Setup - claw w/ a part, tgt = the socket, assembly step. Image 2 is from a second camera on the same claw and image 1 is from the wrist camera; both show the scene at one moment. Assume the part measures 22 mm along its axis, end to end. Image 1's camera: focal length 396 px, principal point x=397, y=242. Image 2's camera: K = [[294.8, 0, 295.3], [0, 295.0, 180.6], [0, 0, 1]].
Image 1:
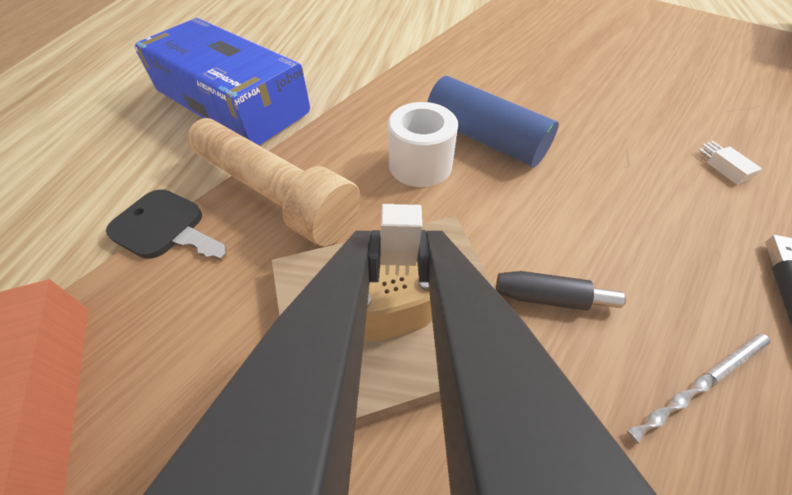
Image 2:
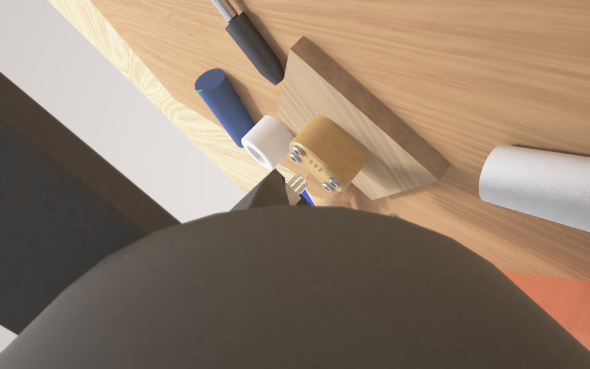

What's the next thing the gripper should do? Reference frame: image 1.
Swing the part's tail end 3 degrees left, pivoting on its tip. Turn it 17 degrees counterclockwise, as seen from its tail end. Shift the part 0.8 mm left. Then guide it straight in.
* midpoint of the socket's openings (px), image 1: x=394, y=285
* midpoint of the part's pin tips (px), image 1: x=396, y=269
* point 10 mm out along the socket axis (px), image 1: x=393, y=264
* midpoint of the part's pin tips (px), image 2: x=302, y=179
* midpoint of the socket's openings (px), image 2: x=316, y=166
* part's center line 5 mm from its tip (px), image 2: x=294, y=187
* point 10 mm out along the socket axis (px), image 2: x=300, y=184
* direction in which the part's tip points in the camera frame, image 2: [0.67, -0.69, 0.27]
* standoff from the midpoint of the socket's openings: 7.9 mm
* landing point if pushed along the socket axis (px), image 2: x=314, y=165
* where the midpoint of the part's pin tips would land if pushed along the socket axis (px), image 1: x=397, y=285
